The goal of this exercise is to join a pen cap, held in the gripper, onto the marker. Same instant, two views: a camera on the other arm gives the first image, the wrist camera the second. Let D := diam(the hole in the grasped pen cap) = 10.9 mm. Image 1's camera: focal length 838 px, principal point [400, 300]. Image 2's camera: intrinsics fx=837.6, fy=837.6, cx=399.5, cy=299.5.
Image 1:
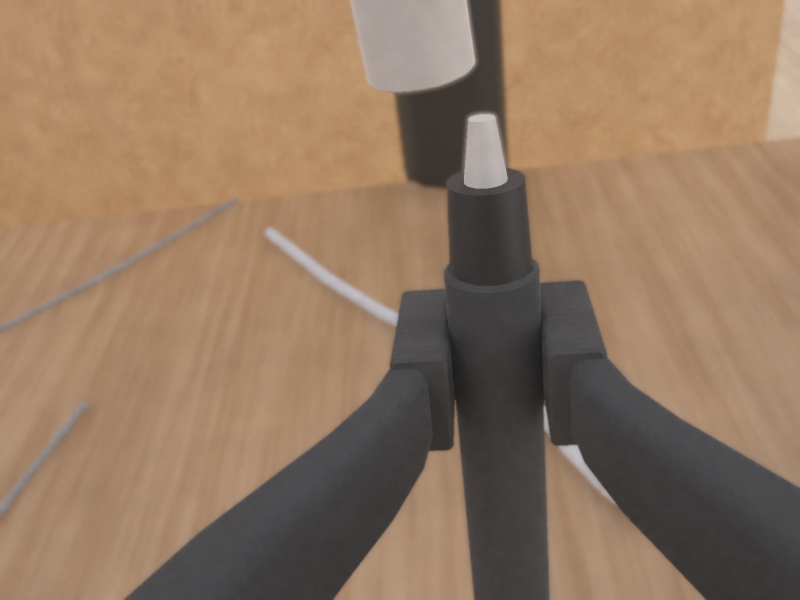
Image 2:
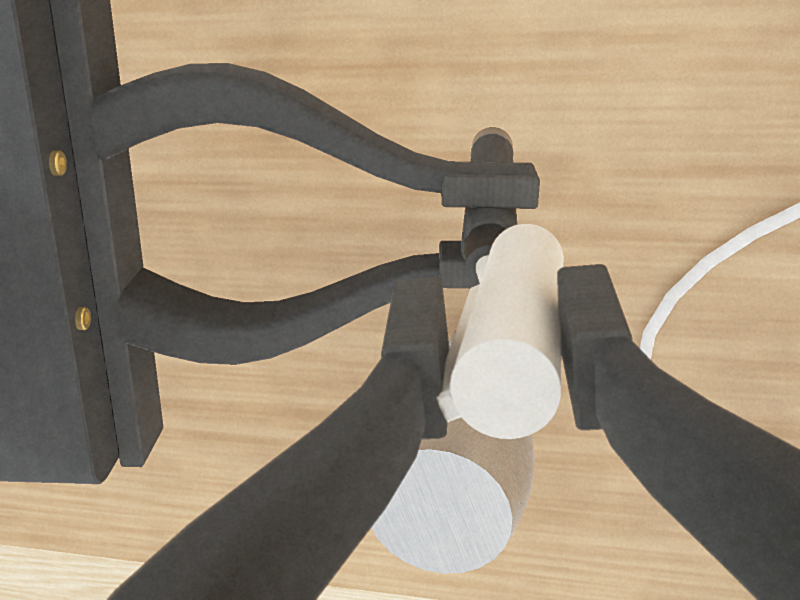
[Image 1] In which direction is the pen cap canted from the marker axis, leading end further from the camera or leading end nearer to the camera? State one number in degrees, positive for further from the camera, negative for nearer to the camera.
5
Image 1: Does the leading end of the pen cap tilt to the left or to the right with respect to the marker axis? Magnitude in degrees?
5 deg right
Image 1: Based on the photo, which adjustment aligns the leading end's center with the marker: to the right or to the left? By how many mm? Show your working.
Leading end at [421, 72], marker at [481, 117]
Gap along the axis ≈ 4.2 mm
Pushed straight on, it lands at [424, 107]
Its miss has a component of 56.0 px to the left
Scale that way ≈ 8.54 px/mm
Offset = 56.0 / 8.54 = 6.6 mm
Answer: 6.6 mm right
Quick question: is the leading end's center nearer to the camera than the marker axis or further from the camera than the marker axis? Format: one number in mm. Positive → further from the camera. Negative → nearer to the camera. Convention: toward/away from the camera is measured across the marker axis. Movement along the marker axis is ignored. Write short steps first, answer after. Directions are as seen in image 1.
Image 1: leading end at [421, 72], marker at [481, 117]
Image 2: leading end at [526, 258], marker at [488, 283]
Let g be the gap along the axis, d the offset away from image 1's camera, and s the offset to the right in image 1
s ≈ -6.6 mm
In image 1 it looks 5.8 mm out along the axis: 0.96 g + 0.29 d + 0.01 s = 5.8
In image 2 it looks 6.5 mm across the axis (right is positive): 1.0 d + 0.01 s = 6.5
Solving: g = 4.1 mm, d = 6.6 mm
Answer: 6.6
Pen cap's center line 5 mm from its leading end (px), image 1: [414, 31]
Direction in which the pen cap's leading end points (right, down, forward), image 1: [0.19, 0.82, 0.54]
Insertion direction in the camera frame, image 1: [0.11, 0.87, 0.48]
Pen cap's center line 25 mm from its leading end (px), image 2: [518, 306]
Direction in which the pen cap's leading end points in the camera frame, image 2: [0.19, -0.33, 0.92]
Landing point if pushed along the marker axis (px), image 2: [525, 250]
